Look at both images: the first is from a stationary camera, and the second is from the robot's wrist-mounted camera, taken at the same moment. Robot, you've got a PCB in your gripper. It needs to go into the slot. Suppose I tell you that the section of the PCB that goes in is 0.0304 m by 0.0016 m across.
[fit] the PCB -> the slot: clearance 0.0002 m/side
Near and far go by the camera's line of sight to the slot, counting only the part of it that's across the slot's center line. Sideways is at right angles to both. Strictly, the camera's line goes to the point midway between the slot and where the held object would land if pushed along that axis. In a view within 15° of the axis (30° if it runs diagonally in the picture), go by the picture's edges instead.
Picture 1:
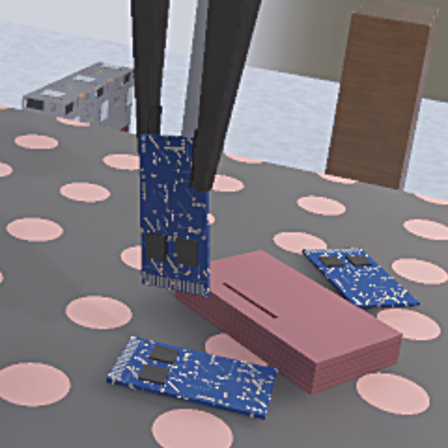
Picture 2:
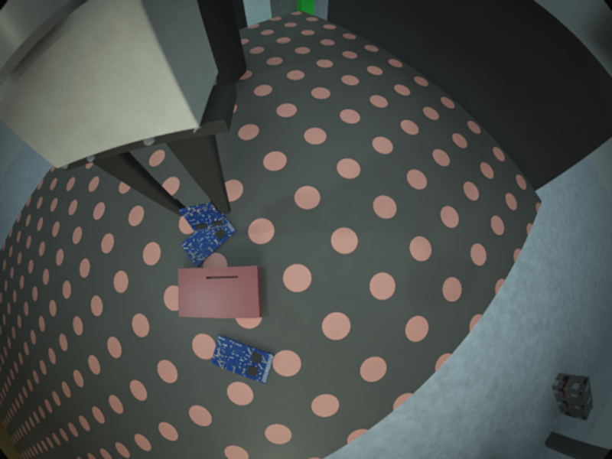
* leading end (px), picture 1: [174, 289]
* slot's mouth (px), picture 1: [249, 299]
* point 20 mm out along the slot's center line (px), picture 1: [256, 252]
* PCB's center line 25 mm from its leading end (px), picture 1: [173, 219]
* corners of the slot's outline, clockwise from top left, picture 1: [221, 283], [225, 282], [278, 317], [274, 318]
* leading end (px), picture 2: [211, 228]
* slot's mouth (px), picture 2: [221, 277]
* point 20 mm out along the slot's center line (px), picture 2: [213, 274]
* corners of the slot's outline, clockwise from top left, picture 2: [206, 276], [237, 275], [237, 278], [206, 278]
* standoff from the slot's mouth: 16 mm
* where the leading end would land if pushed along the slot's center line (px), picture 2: [217, 233]
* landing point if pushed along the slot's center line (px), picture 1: [170, 329]

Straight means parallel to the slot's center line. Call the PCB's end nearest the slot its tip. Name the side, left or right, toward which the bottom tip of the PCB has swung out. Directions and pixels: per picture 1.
right

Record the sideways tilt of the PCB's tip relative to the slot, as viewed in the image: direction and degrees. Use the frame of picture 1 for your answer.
Right, 8°

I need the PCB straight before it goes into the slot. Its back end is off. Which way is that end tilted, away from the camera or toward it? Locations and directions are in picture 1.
Away from the camera.

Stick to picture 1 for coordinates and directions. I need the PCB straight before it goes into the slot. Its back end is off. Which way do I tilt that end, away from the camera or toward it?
Toward the camera.

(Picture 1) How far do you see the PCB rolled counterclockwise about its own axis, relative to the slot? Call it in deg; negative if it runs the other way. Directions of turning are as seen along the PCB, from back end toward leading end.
11

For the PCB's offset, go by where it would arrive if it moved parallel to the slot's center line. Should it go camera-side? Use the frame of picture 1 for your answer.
No.

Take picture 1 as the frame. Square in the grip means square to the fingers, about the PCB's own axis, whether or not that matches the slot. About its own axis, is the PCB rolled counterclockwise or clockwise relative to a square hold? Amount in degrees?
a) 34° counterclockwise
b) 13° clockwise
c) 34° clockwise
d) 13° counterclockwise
d

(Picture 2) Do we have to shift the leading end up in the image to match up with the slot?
no
